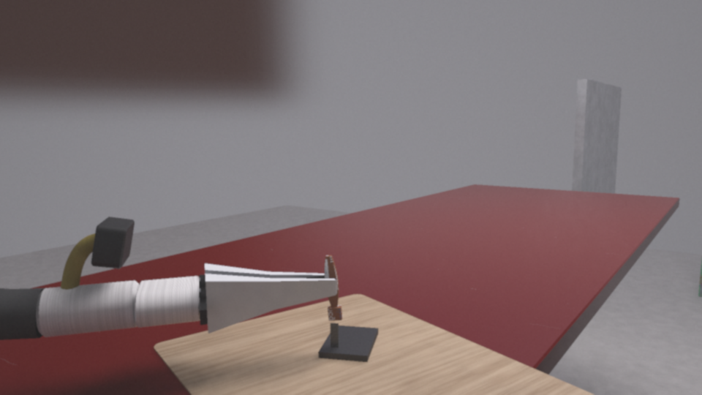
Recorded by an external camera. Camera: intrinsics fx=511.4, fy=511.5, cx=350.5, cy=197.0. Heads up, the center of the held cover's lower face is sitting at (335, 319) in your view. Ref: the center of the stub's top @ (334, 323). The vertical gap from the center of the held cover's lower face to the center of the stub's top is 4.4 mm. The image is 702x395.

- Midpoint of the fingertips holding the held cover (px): (334, 284)
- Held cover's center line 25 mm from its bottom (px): (333, 294)
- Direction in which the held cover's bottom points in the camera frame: [0.10, 0.98, 0.14]
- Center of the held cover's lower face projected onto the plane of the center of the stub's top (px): (335, 323)
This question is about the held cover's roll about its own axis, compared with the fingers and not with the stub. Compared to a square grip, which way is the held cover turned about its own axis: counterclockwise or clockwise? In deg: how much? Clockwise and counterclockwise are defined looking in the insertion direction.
Unclear from this view: probably between 31 deg clockwise and 4 deg counterclockwise. A closer look or another angle would help.
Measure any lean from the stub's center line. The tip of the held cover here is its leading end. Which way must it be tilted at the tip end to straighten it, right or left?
left
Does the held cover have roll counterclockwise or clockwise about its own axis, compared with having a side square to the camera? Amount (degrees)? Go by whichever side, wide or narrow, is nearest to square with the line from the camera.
Unclear from this view: somewhere between 39 deg clockwise and 4 deg clockwise. I'd look again from closer, or from another side.
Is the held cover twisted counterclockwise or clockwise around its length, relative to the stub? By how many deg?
Hard to tell from this view: somewhere between 2 deg clockwise and 34 deg counterclockwise. A closer look or another angle would help.
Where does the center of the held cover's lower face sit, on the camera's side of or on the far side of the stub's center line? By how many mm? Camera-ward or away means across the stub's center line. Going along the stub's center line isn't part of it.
Hard to tell from this view: probably between 2 mm to the camera's side and 9 mm to the far side. I'd look again from closer, or from another side.
